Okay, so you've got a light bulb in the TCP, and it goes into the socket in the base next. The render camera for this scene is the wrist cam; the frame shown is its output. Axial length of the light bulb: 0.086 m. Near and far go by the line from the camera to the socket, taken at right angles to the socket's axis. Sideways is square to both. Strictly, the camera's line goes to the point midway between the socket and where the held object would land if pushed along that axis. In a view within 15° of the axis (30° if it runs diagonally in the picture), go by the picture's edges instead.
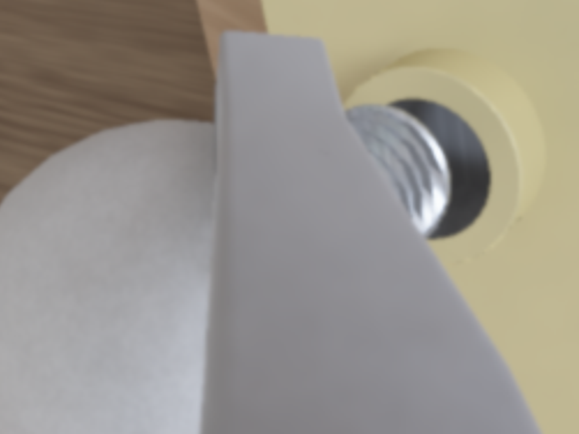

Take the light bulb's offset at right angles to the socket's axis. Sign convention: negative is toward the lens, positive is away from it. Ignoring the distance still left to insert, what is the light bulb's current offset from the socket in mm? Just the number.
-3

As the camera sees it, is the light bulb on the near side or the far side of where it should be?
the near side
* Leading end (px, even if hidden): (382, 174)
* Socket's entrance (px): (420, 171)
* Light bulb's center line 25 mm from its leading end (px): (308, 233)
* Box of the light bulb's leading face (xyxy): [322, 106, 447, 238]
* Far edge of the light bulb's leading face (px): (340, 210)
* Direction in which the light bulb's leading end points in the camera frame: [0.54, -0.47, 0.70]
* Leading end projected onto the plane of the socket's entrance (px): (416, 147)
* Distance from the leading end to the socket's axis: 4 mm
